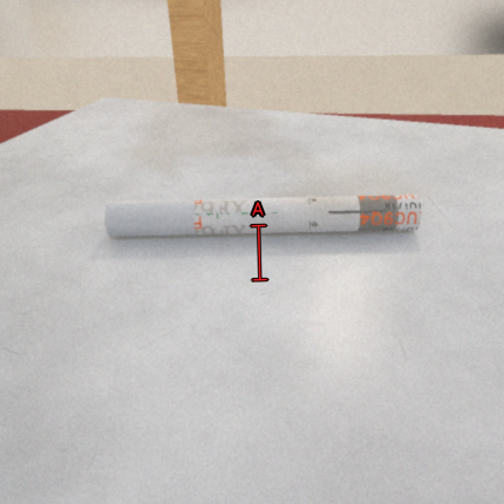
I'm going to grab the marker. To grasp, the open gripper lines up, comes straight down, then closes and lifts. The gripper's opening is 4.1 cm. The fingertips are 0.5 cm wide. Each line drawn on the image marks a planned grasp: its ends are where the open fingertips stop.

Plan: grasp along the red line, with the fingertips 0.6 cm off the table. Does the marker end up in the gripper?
No
